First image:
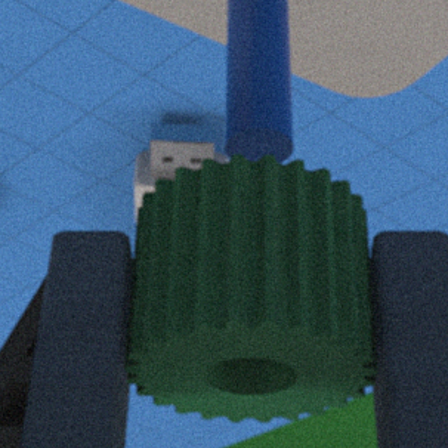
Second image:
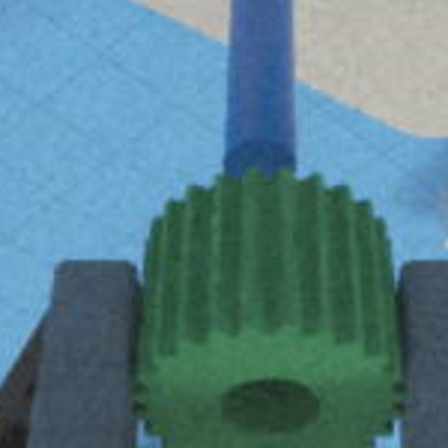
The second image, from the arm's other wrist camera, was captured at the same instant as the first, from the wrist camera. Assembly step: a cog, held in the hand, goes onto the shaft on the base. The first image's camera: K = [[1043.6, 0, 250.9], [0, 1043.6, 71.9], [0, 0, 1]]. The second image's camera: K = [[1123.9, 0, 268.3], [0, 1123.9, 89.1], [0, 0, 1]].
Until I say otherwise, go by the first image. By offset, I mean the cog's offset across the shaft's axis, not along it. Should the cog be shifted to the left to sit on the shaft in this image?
No
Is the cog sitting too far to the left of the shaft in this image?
Yes
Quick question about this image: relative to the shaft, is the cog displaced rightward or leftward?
It's displaced leftward.
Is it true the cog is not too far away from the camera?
Yes
